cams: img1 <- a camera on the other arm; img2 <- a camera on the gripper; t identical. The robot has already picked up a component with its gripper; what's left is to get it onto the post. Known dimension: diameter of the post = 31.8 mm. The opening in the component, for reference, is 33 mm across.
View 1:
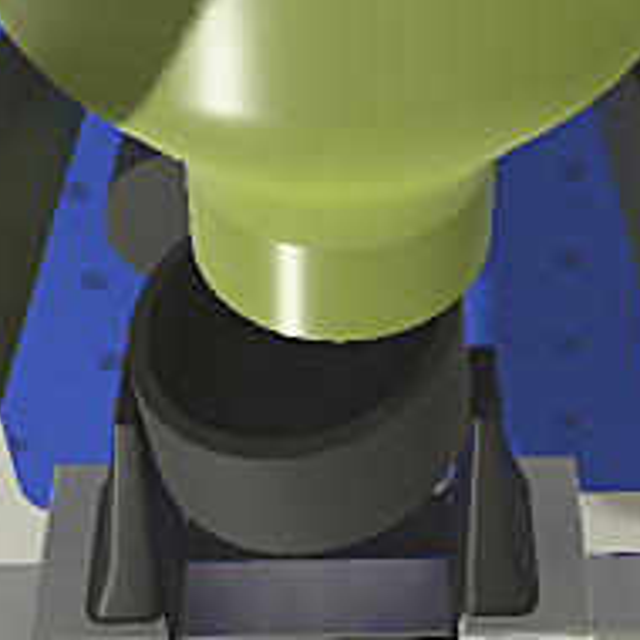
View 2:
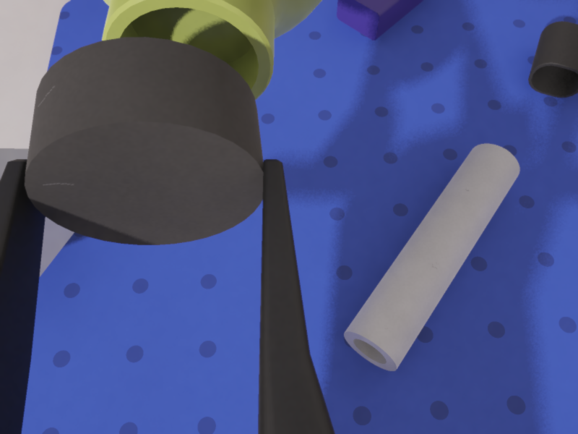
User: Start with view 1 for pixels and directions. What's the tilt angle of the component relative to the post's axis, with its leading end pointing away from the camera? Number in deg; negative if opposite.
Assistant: 0
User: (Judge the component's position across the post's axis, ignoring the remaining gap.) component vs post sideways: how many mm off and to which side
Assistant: 5.4 mm, left
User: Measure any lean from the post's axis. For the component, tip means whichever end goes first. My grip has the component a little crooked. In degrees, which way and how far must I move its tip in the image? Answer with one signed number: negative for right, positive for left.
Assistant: -7°
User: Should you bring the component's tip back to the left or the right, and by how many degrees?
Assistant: The right, 7°
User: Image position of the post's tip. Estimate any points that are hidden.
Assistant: [342, 225]
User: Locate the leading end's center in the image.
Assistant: [293, 310]
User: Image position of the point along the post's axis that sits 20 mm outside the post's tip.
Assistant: [342, 354]
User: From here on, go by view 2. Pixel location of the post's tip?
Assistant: [189, 64]
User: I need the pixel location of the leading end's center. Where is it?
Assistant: [152, 117]
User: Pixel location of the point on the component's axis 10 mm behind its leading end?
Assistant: [151, 164]
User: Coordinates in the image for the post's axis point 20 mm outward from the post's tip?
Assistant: [178, 151]
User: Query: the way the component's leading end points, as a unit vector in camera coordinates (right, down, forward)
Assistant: [-0.12, -0.87, 0.47]
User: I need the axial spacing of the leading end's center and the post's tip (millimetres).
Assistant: 12.7
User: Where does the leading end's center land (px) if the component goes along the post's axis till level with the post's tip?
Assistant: [160, 64]
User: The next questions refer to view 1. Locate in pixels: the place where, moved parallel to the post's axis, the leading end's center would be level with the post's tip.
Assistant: [290, 226]
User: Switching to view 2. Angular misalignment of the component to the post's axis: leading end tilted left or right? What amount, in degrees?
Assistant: 7 degrees left
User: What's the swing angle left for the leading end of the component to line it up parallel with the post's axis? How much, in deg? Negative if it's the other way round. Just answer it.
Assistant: -7
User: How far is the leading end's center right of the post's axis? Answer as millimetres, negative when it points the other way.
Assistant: -5.2
